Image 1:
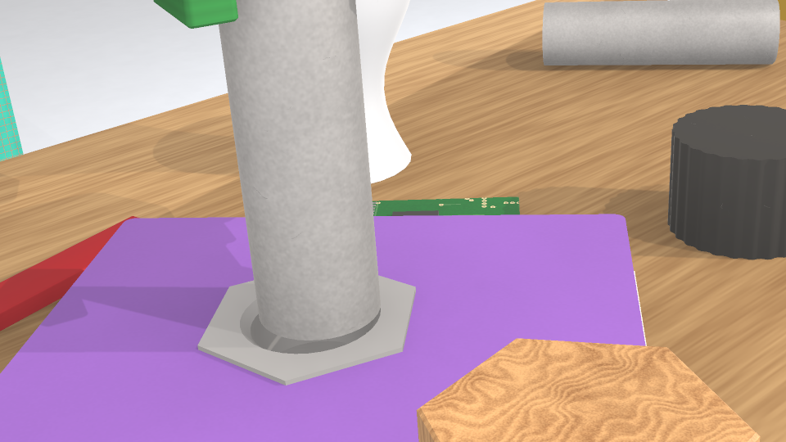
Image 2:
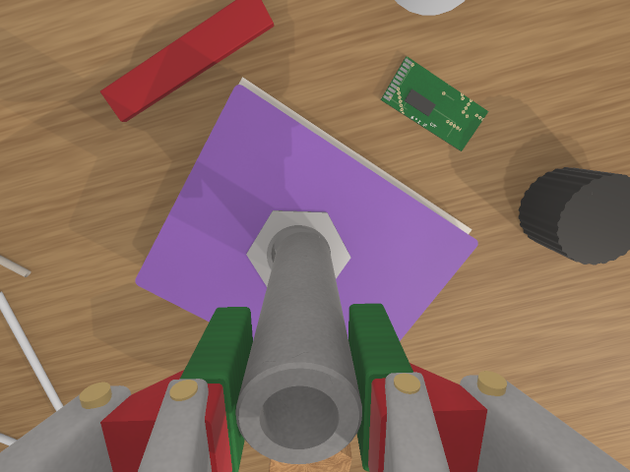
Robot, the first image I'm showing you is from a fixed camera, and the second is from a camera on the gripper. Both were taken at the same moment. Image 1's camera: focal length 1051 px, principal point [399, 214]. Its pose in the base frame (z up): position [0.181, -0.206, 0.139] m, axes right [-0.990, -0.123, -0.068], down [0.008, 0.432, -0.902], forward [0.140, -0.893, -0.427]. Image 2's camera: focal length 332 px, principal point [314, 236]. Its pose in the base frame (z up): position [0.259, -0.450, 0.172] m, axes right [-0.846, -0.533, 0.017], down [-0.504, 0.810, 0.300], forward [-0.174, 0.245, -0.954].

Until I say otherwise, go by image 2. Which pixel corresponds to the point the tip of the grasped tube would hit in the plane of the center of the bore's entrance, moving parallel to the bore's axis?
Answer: [303, 257]
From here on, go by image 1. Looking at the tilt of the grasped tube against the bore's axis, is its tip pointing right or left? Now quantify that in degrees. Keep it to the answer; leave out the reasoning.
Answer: left, 0.3 degrees
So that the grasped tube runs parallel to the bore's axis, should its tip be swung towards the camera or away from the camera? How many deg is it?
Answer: away, 0.8 degrees
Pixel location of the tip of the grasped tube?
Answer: [320, 308]
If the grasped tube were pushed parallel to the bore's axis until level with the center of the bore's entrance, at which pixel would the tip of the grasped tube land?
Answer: [320, 314]
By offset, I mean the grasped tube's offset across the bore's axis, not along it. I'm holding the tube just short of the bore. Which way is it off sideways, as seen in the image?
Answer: Right.
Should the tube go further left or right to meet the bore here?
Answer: left
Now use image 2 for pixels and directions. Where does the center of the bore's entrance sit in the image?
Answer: [298, 256]
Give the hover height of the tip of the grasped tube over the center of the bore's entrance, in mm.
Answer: 1 mm
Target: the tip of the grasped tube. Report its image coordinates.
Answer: [303, 258]
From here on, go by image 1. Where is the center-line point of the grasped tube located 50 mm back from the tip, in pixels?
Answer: [295, 88]
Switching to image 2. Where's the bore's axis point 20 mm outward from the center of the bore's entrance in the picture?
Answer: [297, 272]
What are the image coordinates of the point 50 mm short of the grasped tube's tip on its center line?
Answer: [301, 312]
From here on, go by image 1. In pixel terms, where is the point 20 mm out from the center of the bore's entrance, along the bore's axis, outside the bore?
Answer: [300, 233]
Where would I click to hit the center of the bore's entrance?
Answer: [310, 315]
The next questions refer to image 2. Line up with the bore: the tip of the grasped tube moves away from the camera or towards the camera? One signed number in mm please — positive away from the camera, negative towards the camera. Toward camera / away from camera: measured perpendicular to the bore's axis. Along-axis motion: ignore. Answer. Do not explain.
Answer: -1
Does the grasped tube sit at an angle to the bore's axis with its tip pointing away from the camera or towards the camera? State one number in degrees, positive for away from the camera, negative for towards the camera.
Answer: 0.7
